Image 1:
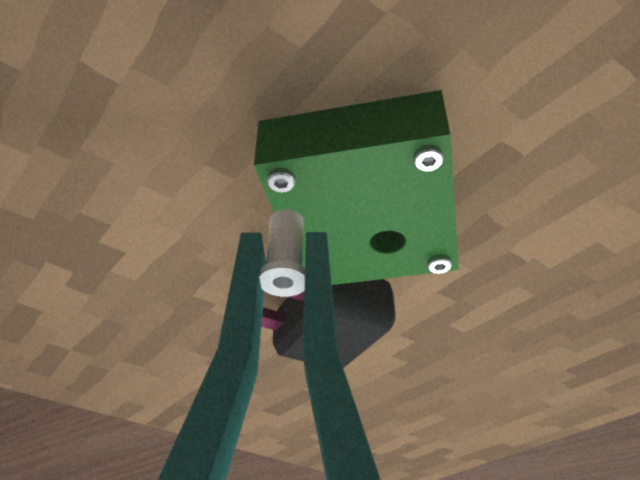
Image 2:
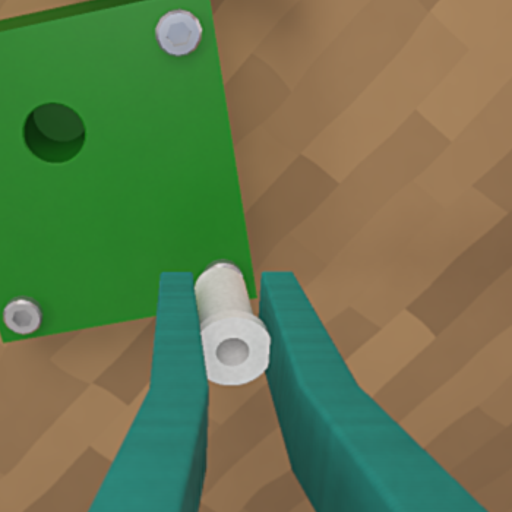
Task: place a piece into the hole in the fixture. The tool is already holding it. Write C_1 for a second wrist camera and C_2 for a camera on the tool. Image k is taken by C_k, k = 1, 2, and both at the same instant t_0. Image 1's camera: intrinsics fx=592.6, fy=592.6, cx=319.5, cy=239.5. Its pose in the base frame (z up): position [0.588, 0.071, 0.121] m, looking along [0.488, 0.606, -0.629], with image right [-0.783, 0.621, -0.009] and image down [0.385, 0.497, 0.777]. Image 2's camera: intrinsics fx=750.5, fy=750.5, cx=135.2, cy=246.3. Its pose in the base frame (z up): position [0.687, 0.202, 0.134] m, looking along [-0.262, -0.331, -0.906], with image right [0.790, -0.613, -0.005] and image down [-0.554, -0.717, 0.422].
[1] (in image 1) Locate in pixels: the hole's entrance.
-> [387, 242]
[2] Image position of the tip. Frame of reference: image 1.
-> [286, 220]
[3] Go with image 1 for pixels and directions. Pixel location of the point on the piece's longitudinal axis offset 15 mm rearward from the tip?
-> [283, 271]
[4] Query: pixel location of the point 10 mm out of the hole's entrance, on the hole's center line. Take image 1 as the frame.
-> [390, 271]
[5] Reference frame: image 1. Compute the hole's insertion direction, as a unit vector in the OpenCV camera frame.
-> [0.01, -0.78, 0.63]
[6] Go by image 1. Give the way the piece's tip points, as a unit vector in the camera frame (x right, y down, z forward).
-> [0.01, -0.78, 0.63]
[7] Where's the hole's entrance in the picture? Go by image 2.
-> [54, 134]
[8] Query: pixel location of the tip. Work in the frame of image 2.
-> [220, 290]
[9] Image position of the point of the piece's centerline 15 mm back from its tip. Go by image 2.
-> [230, 340]
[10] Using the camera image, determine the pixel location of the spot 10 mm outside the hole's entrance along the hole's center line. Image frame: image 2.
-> [47, 153]
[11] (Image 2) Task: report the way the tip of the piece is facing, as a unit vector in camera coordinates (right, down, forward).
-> [0.00, -0.42, 0.91]
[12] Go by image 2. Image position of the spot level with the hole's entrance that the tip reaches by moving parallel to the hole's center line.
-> [213, 259]
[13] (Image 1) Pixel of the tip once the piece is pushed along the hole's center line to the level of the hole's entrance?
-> [288, 187]
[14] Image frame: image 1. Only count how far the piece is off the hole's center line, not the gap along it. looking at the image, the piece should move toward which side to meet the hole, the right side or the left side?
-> the right side
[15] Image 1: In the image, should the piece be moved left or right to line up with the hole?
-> Right
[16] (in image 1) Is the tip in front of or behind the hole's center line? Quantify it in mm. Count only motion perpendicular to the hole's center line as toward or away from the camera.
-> In front, 23.0 mm
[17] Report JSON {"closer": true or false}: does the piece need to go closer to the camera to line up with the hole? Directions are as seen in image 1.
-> {"closer": false}
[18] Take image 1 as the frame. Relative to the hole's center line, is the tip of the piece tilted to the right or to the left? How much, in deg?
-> 0°
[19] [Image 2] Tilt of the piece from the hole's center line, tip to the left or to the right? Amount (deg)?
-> 0°
